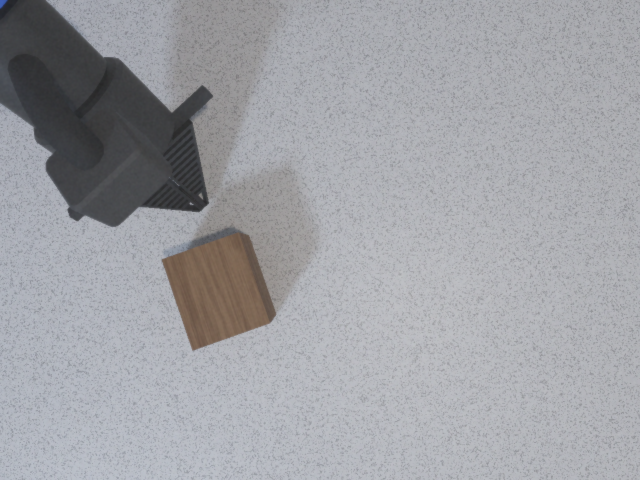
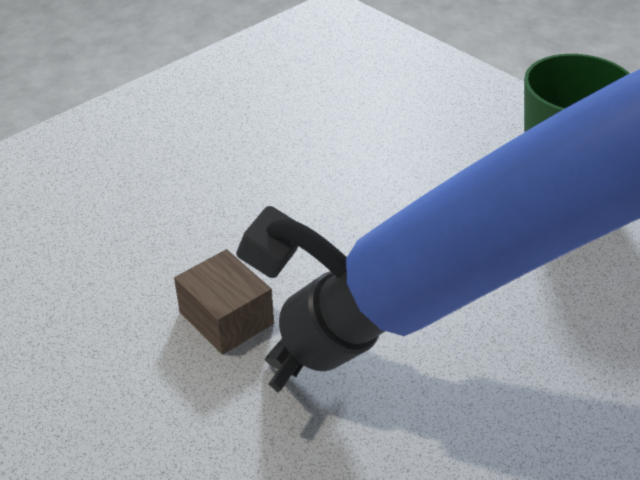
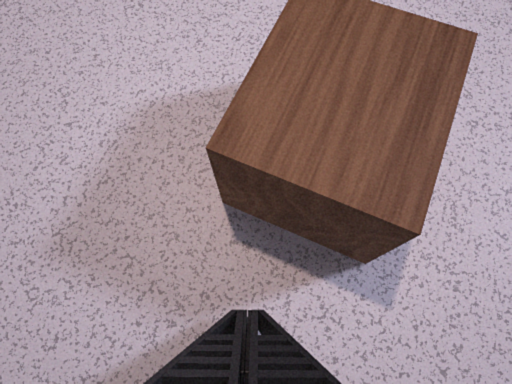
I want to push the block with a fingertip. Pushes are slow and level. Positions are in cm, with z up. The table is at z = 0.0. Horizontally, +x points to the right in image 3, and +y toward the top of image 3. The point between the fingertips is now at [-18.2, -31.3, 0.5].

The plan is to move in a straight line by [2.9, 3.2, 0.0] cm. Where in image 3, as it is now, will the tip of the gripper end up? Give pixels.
[340, 209]

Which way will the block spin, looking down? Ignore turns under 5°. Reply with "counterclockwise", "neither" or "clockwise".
counterclockwise
